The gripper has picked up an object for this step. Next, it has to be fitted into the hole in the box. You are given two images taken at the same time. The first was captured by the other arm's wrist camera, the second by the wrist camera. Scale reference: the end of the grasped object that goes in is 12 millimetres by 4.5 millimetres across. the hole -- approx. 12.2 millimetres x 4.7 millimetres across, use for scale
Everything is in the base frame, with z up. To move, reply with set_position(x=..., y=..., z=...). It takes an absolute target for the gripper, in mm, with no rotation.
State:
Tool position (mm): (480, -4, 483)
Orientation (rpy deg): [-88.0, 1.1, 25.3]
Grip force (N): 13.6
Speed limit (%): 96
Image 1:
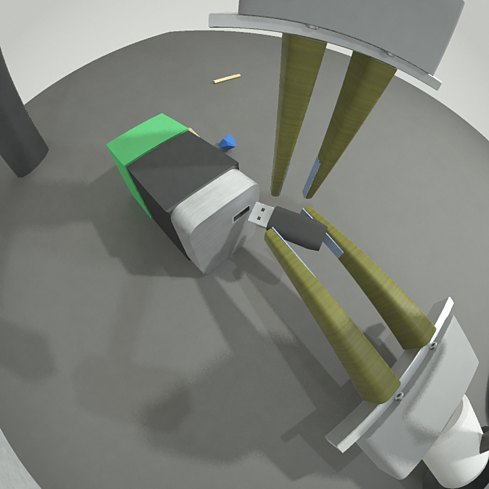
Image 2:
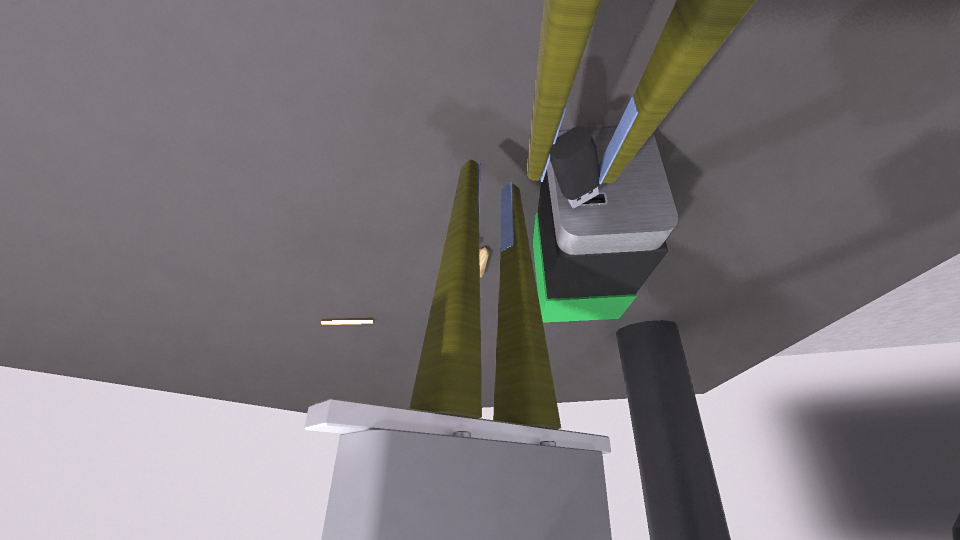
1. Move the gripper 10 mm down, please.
set_position(x=480, y=-4, z=473)
